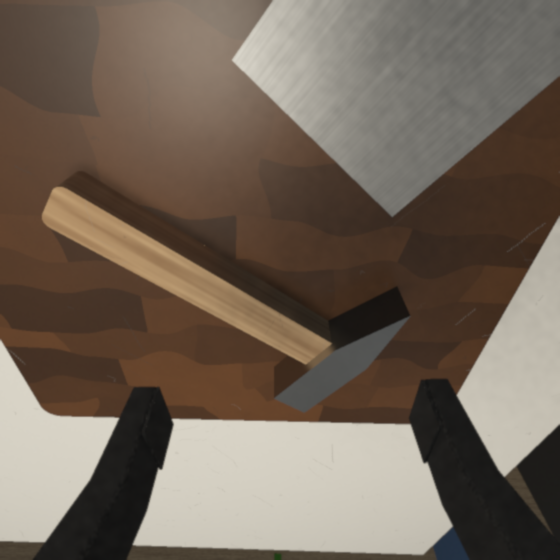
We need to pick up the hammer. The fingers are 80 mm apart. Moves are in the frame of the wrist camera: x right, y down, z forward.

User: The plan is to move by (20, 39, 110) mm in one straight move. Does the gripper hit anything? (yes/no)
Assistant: no

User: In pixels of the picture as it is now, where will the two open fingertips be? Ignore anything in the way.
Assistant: (253, 406) and (379, 402)
